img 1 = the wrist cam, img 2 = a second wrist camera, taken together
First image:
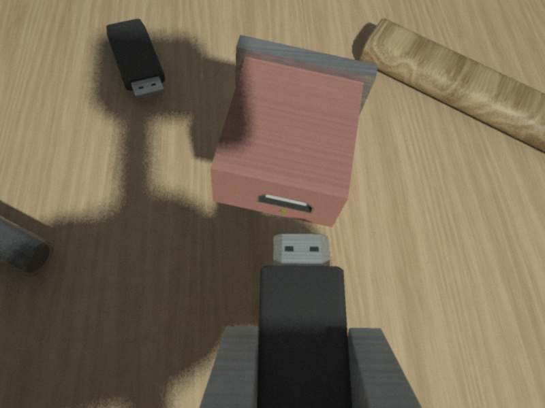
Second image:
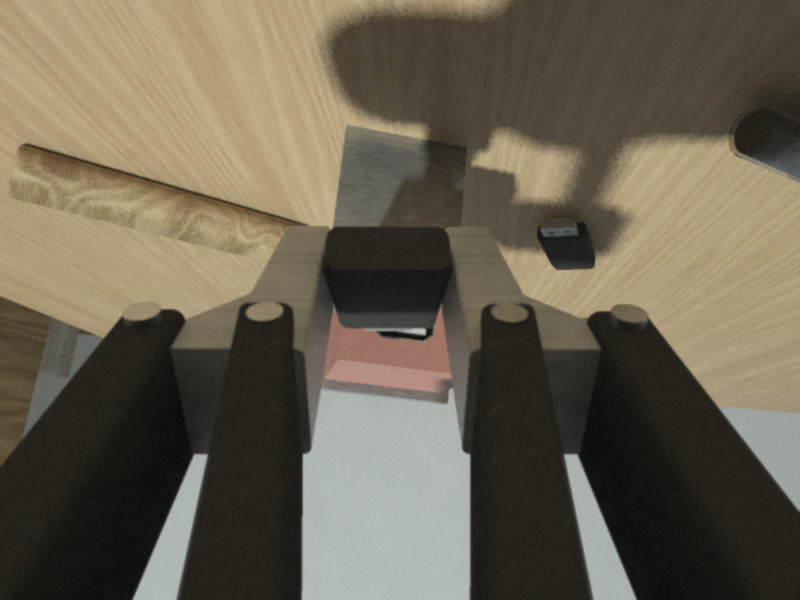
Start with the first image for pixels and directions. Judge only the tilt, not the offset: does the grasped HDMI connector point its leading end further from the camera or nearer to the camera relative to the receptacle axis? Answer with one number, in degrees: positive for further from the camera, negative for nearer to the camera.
0
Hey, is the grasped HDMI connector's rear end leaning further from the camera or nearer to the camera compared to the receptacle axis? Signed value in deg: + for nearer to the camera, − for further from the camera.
0
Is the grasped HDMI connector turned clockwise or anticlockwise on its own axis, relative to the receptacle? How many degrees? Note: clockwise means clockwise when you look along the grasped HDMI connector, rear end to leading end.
Anticlockwise, 5 deg
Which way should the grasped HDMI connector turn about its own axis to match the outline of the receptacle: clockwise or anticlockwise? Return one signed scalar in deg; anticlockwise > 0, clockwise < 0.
-5
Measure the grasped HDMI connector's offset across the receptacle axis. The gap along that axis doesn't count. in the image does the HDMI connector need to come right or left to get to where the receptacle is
left
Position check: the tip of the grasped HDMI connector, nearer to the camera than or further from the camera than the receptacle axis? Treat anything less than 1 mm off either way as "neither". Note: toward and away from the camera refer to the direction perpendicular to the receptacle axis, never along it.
neither
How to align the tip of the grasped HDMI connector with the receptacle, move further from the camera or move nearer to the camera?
Further
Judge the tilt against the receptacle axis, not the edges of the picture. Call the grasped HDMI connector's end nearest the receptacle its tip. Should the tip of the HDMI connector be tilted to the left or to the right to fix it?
The tip should be tilted to the right.
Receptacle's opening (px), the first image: (285, 202)
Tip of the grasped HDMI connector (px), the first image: (300, 236)
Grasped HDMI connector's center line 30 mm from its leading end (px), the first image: (303, 359)
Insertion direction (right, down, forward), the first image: [0.19, -0.87, 0.45]
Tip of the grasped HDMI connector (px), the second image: (387, 321)
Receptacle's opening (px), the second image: (403, 328)
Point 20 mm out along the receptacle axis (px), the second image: (423, 309)
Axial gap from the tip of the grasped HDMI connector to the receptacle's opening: 9.0 mm
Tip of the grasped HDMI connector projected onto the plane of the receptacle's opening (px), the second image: (380, 328)
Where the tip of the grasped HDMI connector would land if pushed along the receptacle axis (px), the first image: (306, 205)
